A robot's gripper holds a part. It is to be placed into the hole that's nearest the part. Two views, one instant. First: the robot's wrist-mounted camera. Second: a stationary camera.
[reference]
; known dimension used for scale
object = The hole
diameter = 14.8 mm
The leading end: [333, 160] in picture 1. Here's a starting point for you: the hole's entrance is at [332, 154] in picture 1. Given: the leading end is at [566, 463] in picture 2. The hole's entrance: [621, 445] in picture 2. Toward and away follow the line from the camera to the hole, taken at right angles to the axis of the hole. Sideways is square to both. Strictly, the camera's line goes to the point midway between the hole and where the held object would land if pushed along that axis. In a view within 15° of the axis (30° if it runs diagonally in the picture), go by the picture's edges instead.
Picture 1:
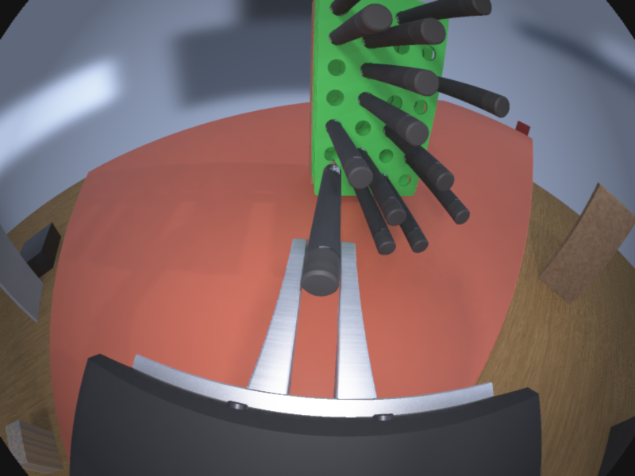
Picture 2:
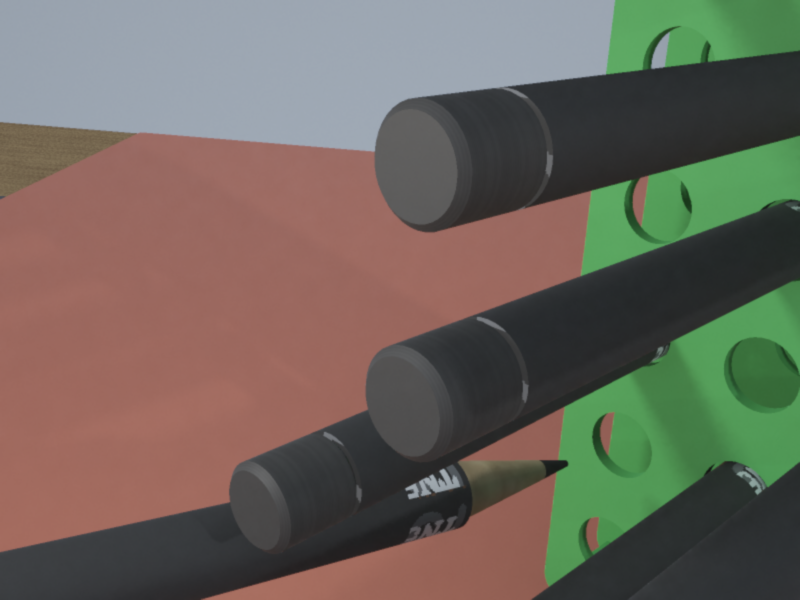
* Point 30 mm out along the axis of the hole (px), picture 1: [337, 168]
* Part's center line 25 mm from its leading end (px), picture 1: [332, 170]
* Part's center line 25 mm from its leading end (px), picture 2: [470, 487]
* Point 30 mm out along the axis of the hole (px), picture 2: [535, 496]
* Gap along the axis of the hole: 18.5 mm
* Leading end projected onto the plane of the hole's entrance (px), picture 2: [617, 433]
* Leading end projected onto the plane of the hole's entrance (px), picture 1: [330, 152]

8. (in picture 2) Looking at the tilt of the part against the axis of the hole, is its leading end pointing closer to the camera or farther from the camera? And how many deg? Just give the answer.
3 deg closer

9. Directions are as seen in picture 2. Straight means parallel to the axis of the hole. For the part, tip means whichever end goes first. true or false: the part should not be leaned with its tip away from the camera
false

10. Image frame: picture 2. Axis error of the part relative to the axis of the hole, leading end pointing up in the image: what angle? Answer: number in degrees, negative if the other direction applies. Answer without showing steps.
-12

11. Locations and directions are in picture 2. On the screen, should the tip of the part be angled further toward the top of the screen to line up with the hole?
Yes

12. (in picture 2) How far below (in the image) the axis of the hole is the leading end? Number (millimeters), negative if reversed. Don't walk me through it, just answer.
-2.5

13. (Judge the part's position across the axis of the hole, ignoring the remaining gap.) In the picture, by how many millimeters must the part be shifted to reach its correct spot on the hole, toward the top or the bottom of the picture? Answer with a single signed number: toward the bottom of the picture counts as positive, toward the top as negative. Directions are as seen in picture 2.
+2.5 mm
